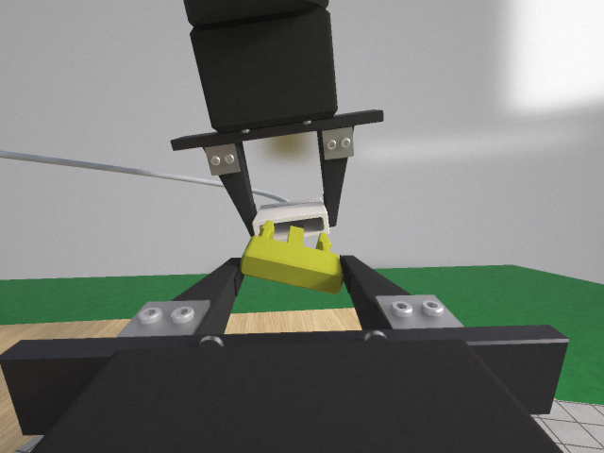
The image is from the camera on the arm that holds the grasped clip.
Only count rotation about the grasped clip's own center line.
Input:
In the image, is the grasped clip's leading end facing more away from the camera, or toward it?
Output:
Away
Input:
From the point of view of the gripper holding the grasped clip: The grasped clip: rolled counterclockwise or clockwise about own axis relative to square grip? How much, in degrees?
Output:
Clockwise, 14°
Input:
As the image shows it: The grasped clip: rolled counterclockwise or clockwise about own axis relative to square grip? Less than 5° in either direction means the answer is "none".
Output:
Clockwise
